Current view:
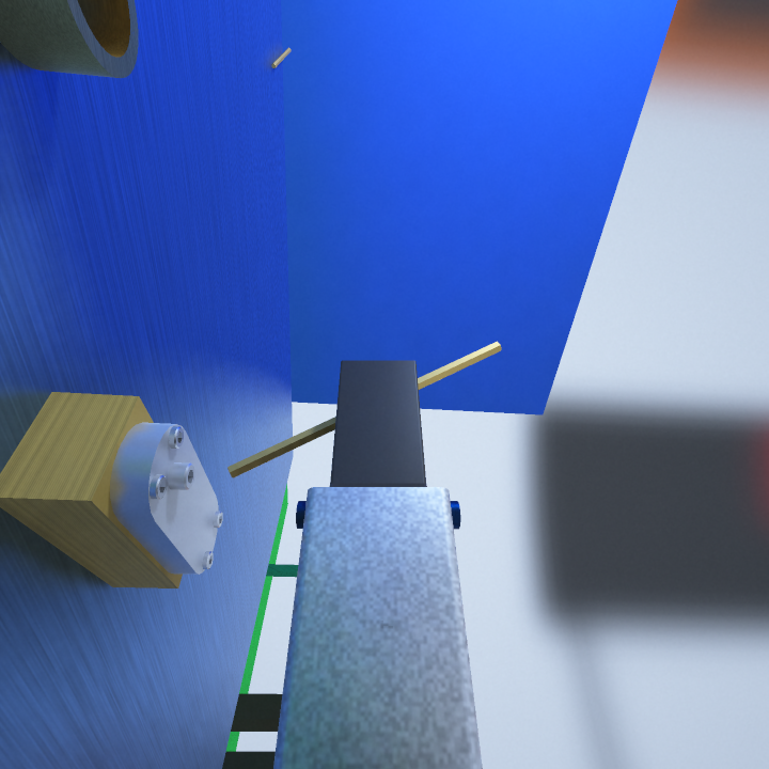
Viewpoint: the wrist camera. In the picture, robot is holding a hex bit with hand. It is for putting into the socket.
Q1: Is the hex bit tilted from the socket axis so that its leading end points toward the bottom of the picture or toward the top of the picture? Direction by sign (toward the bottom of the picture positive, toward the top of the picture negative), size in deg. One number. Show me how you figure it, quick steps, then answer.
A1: Leading end at [230, 472]
50 mm back along its center line: [407, 389]
If it were straight, that would be at [435, 481]
The difference has a component of 93.0 px toward the top of the picture
At about 3.83 px/mm, that's 93.0 / 3.83 = 24.3 mm
Its back end leans asin(24.3 / 50) = 29° that way, so its leading end points toward the bottom of the picture
Answer: +29
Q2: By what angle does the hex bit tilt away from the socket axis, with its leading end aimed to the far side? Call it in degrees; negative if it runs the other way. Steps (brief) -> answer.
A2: If it were straight, the hex bit would be seen about 75° from end-on
It's seen about 84° from end-on
Its back end leans 84 - 75 = 9° to the far side, so its leading end points to the near side
Answer: -9
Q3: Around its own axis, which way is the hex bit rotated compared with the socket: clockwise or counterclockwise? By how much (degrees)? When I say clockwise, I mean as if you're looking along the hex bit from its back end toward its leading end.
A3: Unclear from this view: probably between 7 degrees clockwise and 28 degrees counterclockwise. A closer look or another angle would help.
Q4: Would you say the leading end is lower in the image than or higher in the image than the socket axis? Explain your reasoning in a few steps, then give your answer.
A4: Leading end at [230, 472], socket at [190, 476]
Gap along the axis ≈ 10.1 mm
Pushed straight in, it lands at [187, 471]
Its miss has a component of 5.5 px toward the top of the picture
Scale that way ≈ 4.23 px/mm
Offset = 5.5 / 4.23 = 1.3 mm
Answer: higher
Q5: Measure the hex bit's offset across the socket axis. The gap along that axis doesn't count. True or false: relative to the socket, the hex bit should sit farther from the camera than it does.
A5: True
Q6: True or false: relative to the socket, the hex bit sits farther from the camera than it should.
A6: False
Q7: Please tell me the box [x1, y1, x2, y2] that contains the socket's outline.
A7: [187, 469, 193, 483]
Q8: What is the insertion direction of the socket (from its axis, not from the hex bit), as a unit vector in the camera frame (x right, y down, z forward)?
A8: [-1.00, -0.05, -0.06]
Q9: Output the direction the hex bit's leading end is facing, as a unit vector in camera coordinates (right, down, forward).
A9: [-0.87, 0.41, -0.27]
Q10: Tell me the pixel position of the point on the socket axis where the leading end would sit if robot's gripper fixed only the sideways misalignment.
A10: [232, 478]
